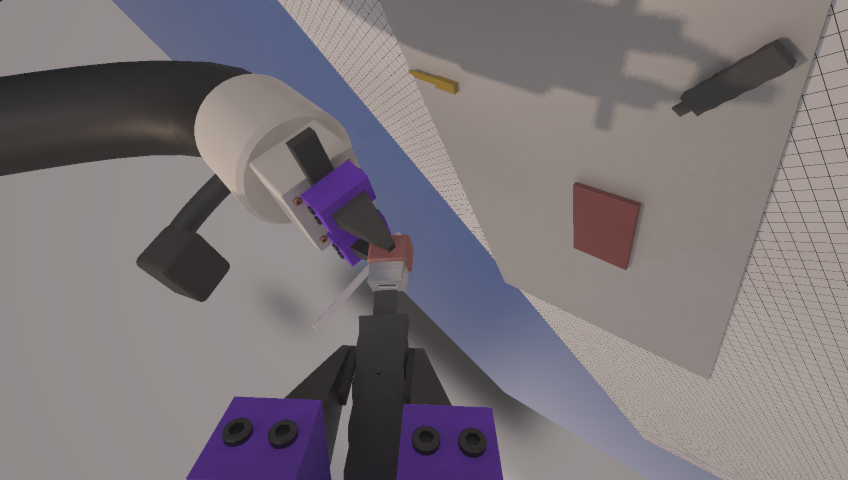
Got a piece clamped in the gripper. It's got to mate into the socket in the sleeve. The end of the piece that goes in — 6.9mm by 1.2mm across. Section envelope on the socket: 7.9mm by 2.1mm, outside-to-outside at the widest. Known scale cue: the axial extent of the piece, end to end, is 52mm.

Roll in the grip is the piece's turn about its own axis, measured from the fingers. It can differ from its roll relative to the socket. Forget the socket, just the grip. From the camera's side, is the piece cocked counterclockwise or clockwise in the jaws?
counterclockwise

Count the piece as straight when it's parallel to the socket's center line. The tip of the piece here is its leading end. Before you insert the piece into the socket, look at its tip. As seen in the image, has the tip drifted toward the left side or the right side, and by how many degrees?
The left side, 3 degrees

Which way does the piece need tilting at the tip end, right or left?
Right

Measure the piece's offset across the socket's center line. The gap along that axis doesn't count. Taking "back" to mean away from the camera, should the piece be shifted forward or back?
back

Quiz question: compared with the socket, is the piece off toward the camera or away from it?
Toward it

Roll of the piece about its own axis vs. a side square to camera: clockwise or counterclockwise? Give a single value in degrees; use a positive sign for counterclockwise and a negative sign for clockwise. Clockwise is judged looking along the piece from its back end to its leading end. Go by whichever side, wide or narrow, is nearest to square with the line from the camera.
14

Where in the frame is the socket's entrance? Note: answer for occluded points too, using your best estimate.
[387, 286]

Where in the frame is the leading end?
[386, 290]

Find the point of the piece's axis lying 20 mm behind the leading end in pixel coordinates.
[382, 356]

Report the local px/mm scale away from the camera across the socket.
1.0

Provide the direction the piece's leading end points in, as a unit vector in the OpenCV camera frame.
[0.00, -0.83, 0.56]

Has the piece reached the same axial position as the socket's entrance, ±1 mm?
No
